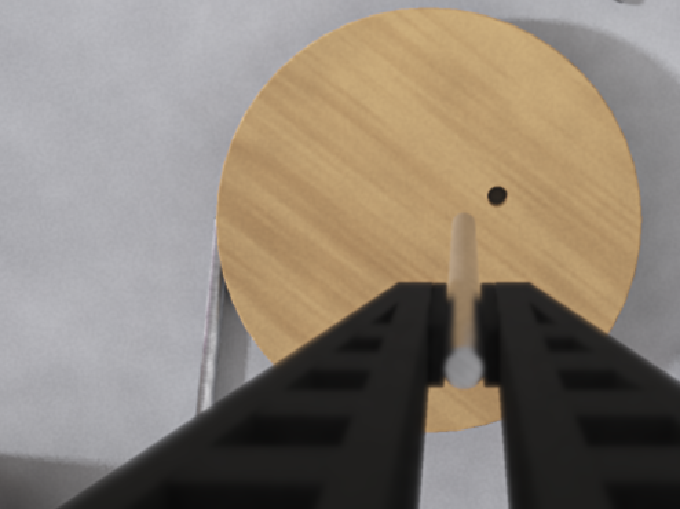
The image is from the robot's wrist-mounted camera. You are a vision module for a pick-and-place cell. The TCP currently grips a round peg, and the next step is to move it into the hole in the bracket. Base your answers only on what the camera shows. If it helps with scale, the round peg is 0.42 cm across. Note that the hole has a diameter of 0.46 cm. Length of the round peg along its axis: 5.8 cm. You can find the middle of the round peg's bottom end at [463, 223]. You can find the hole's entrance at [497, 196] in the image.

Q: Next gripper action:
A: Move the round peg 7.3 mm to the right. Then push it straight in.
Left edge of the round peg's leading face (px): [452, 223]
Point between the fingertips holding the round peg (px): [463, 308]
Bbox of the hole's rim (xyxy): [487, 186, 508, 207]
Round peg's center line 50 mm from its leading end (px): [463, 336]
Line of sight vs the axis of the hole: 12°
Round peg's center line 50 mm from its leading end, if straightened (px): [463, 336]
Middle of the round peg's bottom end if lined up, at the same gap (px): [504, 225]
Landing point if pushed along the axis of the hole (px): [463, 194]
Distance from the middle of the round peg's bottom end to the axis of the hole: 7.3 mm
